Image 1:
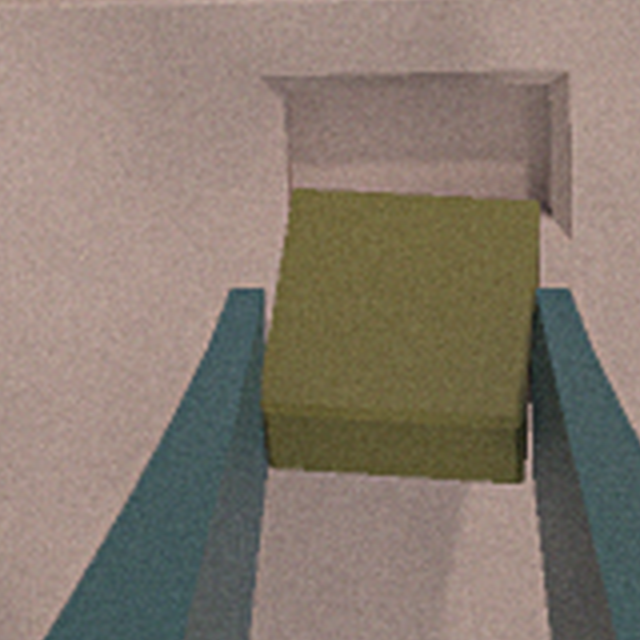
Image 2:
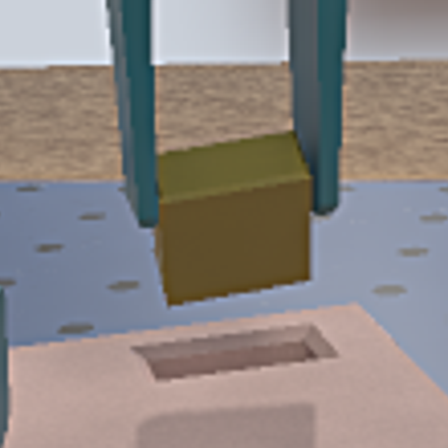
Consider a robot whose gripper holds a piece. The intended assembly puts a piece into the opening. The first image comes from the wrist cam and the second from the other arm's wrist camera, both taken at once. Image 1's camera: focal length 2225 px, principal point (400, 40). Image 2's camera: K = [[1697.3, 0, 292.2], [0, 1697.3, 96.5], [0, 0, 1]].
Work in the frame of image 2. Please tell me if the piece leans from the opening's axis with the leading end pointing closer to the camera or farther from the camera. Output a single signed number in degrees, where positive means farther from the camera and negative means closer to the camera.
+33
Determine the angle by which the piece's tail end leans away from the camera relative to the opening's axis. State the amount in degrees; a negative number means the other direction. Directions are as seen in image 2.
-33
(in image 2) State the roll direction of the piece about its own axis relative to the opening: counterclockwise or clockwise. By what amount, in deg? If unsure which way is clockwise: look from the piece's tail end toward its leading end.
Clockwise, 2°
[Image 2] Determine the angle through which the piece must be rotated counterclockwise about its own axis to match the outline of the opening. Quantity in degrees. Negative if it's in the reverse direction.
+2
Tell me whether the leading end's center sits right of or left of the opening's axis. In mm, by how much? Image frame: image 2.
Right, 1 mm
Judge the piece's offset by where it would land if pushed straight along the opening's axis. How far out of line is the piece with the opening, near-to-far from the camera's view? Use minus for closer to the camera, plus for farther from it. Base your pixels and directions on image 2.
-1 mm
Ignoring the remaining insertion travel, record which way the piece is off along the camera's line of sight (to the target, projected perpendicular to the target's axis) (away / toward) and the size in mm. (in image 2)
Toward, 1 mm
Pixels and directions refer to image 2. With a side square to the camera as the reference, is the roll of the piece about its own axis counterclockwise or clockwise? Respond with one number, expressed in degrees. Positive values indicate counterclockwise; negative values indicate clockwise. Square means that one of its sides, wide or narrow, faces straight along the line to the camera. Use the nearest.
+9
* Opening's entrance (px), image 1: (417, 160)
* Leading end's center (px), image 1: (418, 223)
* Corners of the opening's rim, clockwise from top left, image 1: (281, 96), (549, 89), (551, 224), (287, 229)
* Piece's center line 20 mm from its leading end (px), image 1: (394, 431)
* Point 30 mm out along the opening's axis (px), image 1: (406, 286)
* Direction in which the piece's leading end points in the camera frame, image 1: [0.10, -0.74, 0.67]
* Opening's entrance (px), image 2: (233, 351)
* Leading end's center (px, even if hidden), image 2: (233, 272)
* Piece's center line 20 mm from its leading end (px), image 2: (228, 171)
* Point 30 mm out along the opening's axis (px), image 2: (219, 143)
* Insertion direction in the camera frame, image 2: [0.06, 0.98, 0.18]
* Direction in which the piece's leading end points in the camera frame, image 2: [0.01, 0.73, 0.69]
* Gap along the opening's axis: 12 mm
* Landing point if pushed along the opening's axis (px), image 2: (238, 354)
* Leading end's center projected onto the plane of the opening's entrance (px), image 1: (422, 177)
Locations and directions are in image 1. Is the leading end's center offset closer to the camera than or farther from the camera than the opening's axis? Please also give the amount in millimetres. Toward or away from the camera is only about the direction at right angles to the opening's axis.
Farther, 2 mm
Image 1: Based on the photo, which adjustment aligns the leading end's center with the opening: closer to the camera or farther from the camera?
Closer
